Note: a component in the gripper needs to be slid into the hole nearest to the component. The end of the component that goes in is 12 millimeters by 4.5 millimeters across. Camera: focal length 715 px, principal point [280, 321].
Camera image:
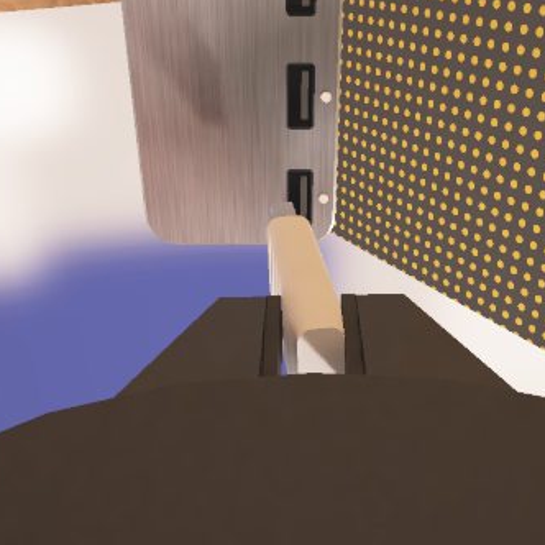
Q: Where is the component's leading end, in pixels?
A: [281, 231]
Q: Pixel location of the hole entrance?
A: [299, 198]
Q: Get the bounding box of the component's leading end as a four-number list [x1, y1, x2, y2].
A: [268, 201, 294, 259]
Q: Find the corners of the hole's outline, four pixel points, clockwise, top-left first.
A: [288, 171], [311, 171], [310, 224], [288, 224]
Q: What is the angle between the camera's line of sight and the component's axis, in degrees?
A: 25°
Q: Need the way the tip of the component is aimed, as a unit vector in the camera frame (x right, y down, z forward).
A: [-0.11, -0.51, 0.85]
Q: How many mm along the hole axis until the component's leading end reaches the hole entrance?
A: 20 mm
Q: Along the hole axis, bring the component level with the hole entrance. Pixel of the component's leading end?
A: [283, 193]
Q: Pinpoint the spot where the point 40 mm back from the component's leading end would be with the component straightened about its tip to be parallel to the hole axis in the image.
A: [275, 342]
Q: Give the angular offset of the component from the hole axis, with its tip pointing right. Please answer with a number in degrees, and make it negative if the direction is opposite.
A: -8
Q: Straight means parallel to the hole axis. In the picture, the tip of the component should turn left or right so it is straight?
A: right
